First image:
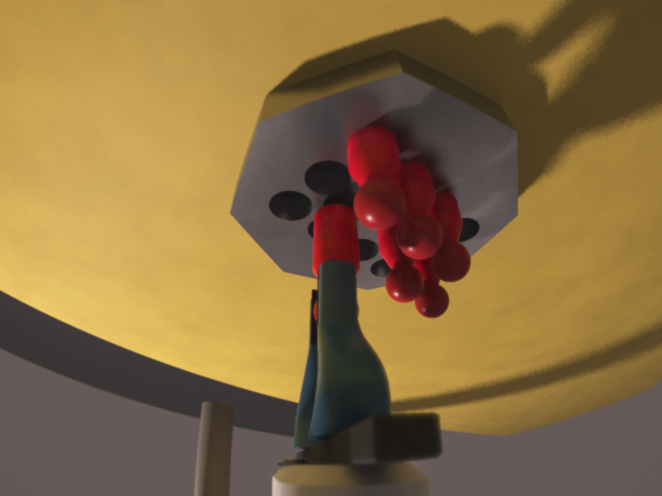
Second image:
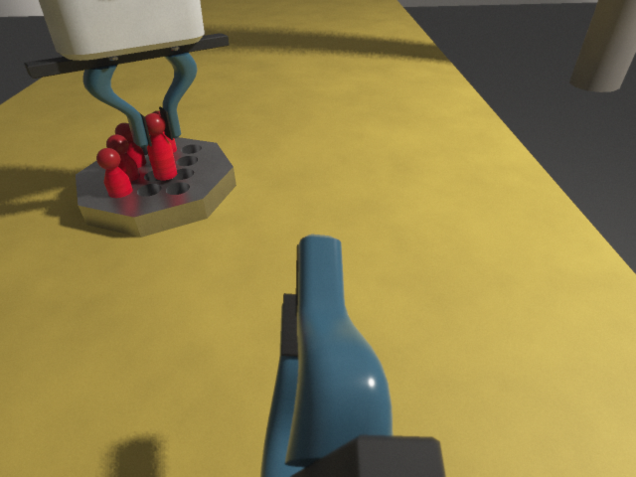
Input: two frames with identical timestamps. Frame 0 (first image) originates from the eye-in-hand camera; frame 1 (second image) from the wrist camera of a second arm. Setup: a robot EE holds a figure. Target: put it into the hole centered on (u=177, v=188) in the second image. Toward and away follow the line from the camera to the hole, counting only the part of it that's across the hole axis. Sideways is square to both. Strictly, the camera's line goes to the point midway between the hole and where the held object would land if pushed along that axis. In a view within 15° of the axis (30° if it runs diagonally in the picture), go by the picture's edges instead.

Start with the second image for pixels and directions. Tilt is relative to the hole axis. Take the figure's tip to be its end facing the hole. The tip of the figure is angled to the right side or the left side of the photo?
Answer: It is angled to the left side.

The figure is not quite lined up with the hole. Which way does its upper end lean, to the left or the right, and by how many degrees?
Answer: To the right, 2.2°

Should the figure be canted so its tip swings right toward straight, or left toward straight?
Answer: Right

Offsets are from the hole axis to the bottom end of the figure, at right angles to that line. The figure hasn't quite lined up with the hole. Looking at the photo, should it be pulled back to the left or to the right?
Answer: It should be pulled back to the right.

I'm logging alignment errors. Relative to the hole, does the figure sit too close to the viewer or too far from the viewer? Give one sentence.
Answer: It sits too far from the viewer.

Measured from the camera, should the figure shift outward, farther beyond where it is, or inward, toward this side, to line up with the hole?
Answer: Inward
